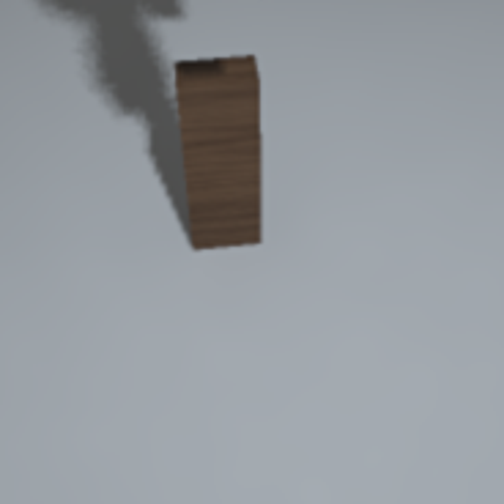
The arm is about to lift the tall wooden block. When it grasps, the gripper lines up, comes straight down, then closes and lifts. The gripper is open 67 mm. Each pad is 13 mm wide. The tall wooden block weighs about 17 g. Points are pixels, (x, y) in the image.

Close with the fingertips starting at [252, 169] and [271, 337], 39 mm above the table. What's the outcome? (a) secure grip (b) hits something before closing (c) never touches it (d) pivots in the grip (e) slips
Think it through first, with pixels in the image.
Way in: a finger hits the tall wooden block at [260, 82].
Answer: b
